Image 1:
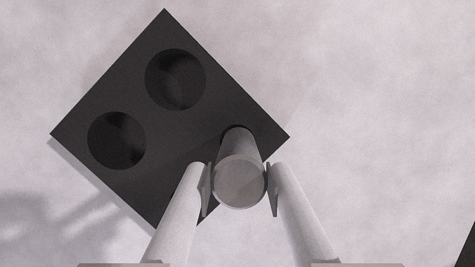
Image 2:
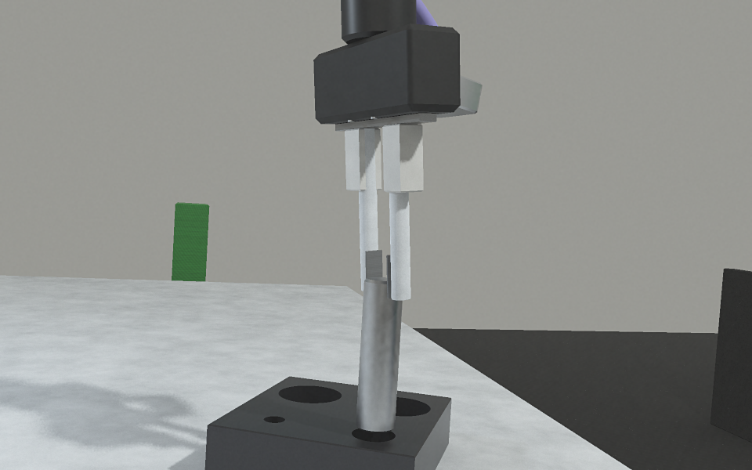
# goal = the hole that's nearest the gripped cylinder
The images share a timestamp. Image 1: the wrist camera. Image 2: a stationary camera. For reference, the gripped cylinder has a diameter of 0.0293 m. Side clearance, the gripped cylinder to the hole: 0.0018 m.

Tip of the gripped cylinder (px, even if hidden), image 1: (238, 142)
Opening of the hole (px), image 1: (237, 141)
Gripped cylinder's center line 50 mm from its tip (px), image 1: (238, 155)
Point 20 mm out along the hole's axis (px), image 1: (237, 145)
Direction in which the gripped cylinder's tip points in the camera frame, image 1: [0.00, -0.15, 0.99]
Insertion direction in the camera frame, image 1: [0.00, -0.15, 0.99]
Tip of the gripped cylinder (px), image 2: (375, 427)
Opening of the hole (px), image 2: (373, 434)
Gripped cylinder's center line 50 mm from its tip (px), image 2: (379, 361)
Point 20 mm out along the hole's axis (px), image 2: (375, 408)
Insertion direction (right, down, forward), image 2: [-0.06, 1.00, 0.05]
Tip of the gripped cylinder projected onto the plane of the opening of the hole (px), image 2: (374, 435)
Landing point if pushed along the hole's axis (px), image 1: (238, 141)
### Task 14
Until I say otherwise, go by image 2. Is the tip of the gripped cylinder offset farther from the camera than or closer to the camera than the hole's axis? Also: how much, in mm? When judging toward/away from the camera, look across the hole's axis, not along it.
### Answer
Closer, 1 mm
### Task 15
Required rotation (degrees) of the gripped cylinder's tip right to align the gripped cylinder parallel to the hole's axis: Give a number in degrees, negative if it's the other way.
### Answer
0
